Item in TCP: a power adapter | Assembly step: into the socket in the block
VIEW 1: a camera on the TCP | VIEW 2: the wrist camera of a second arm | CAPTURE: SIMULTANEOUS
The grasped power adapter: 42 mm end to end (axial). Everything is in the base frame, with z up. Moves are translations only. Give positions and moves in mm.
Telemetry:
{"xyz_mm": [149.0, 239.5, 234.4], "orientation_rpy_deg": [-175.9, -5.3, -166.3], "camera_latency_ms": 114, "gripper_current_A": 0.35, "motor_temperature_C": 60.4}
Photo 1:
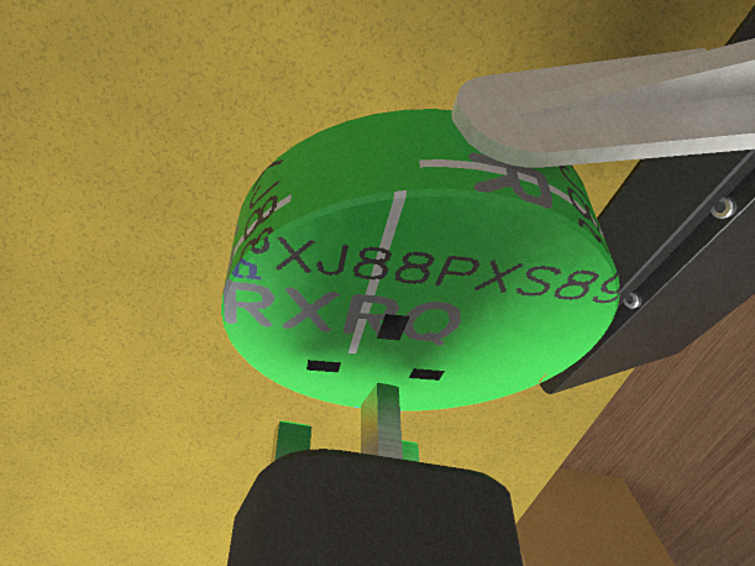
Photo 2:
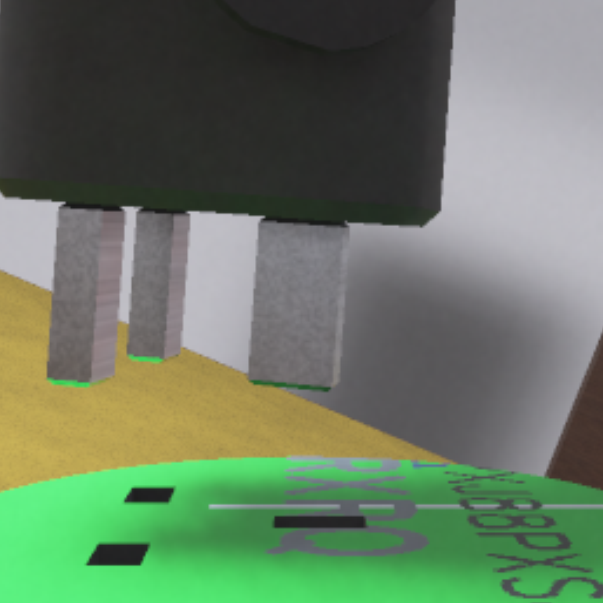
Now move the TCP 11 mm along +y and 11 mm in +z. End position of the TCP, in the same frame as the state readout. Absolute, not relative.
[149.0, 250.5, 245.4]
